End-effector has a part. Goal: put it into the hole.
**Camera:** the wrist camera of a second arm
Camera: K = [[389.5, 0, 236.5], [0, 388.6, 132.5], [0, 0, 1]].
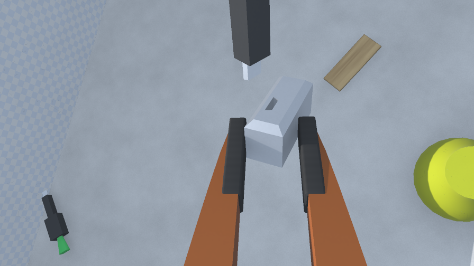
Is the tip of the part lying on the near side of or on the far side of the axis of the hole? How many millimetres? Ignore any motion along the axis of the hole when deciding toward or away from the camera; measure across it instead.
Near side, 4.2 mm
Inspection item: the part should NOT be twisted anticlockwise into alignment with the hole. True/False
False
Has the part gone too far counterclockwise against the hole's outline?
No
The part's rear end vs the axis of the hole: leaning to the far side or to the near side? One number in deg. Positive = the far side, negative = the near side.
-2
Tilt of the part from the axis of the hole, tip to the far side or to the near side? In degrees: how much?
Far side, 2°
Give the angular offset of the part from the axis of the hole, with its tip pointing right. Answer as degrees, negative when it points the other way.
1
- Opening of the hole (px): (272,104)
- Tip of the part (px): (253,76)
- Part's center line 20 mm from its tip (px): (250,15)
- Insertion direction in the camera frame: [0.06, 0.76, 0.64]
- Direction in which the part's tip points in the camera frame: [0.07, 0.74, 0.67]
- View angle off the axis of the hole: 54°
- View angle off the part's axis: 56°
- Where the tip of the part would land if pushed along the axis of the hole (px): (254,111)
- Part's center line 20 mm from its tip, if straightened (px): (251,14)
